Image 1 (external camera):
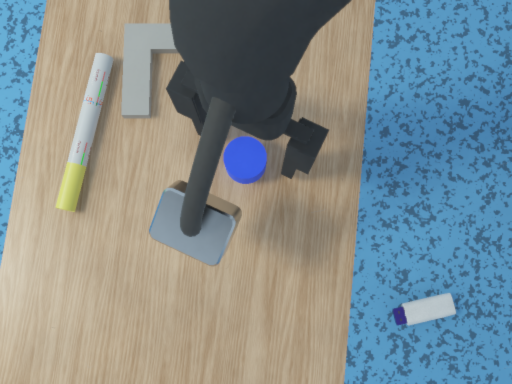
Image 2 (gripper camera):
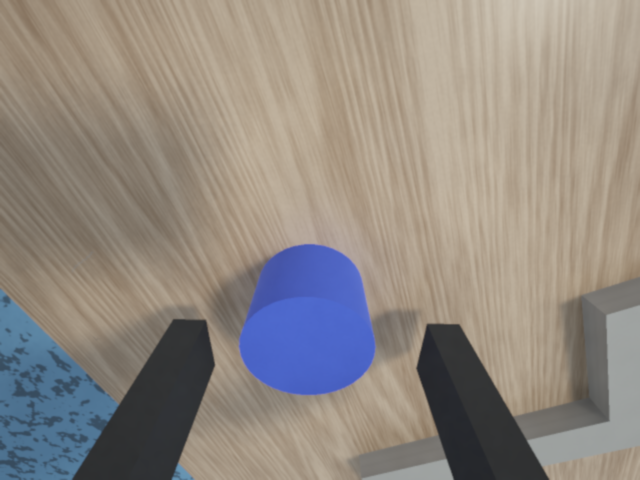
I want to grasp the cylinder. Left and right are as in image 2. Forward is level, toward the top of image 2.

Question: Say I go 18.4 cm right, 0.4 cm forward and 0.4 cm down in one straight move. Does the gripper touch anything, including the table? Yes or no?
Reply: Yes
